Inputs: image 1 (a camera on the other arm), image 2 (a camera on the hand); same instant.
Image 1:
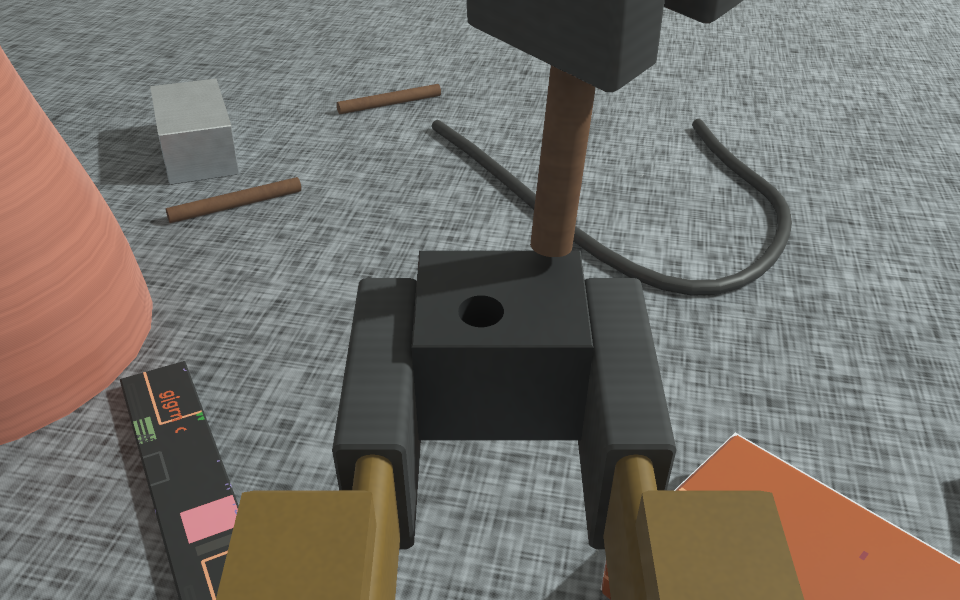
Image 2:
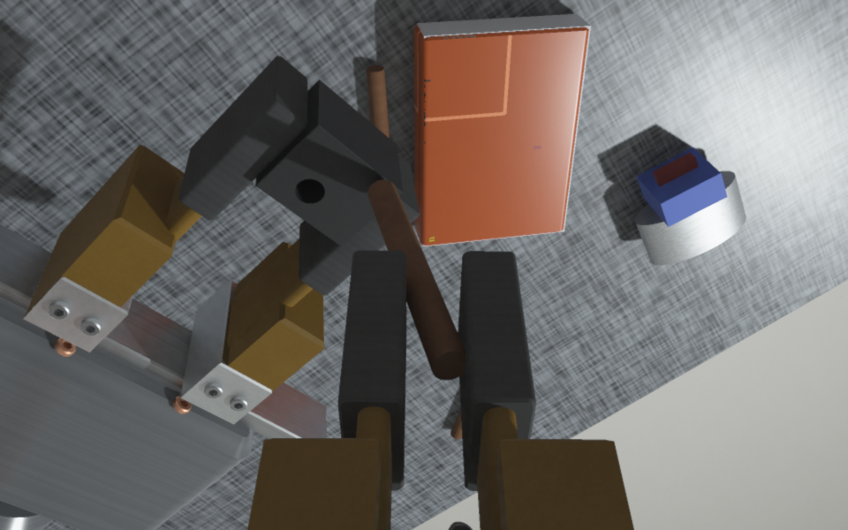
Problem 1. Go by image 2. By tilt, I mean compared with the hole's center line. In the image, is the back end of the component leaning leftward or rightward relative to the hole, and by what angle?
Rightward, 8°

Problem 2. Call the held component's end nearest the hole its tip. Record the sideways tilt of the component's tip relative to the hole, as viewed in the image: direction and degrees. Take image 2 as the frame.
Left, 8°

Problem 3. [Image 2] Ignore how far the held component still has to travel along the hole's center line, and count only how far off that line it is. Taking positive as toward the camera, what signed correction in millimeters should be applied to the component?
-1.0 mm

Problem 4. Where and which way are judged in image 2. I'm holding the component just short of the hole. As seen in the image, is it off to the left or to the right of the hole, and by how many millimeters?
To the right, 15.6 mm

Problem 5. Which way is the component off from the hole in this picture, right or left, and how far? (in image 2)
Right, 15.6 mm

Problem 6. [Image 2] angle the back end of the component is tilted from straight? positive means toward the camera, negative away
+3°
